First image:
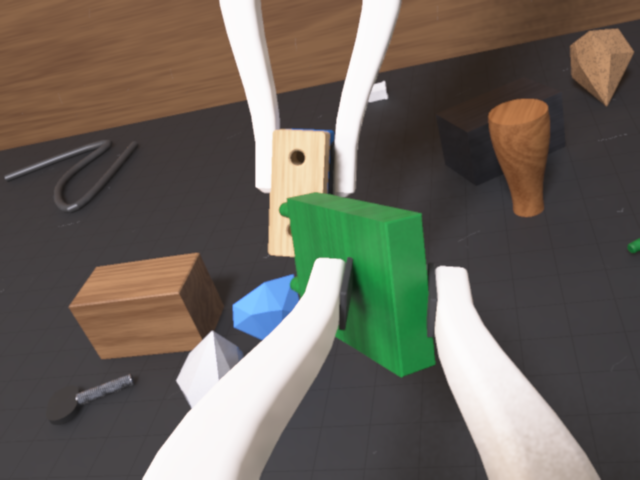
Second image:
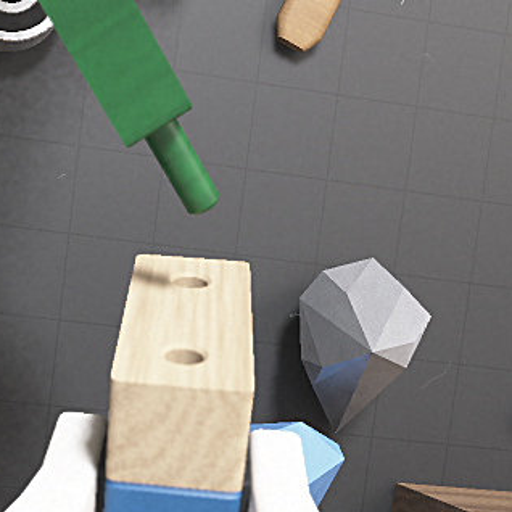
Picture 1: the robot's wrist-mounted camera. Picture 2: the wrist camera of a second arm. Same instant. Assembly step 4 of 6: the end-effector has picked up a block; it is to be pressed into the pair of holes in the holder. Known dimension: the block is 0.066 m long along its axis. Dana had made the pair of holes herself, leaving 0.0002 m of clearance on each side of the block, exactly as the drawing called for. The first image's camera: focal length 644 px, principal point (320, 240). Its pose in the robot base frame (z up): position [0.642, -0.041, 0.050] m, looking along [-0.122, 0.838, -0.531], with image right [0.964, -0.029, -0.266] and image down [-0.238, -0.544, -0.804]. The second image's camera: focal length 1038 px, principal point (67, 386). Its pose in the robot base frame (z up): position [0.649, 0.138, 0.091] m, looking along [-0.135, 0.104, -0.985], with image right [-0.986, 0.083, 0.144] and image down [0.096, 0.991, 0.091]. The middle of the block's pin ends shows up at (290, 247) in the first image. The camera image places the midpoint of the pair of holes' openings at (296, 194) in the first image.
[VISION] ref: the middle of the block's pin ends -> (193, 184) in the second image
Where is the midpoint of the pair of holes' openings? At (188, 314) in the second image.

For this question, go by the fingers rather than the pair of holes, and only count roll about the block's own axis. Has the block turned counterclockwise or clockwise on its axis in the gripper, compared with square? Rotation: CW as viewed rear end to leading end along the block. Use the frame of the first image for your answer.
counterclockwise
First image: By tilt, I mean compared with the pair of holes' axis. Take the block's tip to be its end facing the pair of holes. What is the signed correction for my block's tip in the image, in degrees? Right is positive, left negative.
33°
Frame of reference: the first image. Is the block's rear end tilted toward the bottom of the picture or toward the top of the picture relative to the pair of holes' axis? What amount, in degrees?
0°
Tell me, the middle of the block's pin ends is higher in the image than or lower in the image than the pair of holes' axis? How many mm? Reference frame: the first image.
lower, 14.7 mm
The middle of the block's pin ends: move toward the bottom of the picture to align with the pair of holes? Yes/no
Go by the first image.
no
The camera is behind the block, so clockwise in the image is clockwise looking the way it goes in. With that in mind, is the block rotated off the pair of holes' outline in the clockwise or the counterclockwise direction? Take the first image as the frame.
It's rotated off in the counterclockwise direction.
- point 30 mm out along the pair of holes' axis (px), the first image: (279, 207)
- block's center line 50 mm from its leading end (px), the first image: (373, 281)
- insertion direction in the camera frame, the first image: [0.12, -0.18, 0.98]
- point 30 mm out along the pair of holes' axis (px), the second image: (207, 92)
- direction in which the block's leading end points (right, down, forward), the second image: [0.53, 0.76, 0.38]
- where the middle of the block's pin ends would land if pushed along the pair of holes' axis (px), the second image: (185, 272)
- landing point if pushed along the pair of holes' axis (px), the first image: (297, 239)
